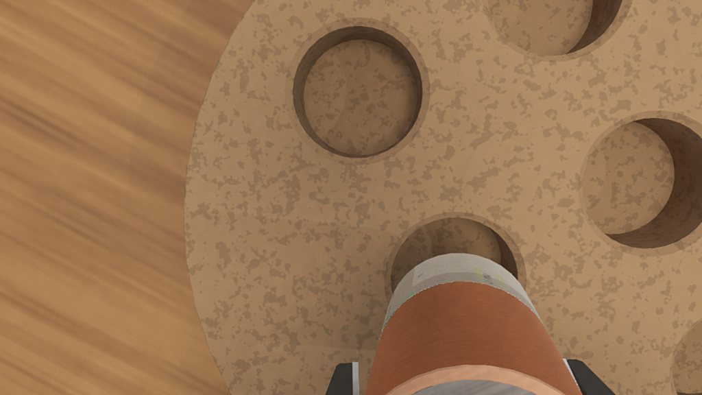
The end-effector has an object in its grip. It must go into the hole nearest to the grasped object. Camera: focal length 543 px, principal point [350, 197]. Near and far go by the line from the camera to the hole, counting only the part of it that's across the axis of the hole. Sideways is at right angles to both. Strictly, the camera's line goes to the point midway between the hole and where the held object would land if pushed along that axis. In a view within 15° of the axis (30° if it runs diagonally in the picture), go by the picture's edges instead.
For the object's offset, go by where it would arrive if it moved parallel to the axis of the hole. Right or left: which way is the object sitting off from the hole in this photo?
left
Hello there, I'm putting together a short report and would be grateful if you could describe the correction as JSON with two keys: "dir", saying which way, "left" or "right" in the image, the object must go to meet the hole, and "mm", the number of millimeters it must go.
{"dir": "right", "mm": 3.3}
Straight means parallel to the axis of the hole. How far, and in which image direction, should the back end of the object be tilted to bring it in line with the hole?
5° to the right
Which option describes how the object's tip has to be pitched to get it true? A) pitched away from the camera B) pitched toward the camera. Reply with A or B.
B
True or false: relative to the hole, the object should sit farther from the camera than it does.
False
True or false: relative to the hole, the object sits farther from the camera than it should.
True
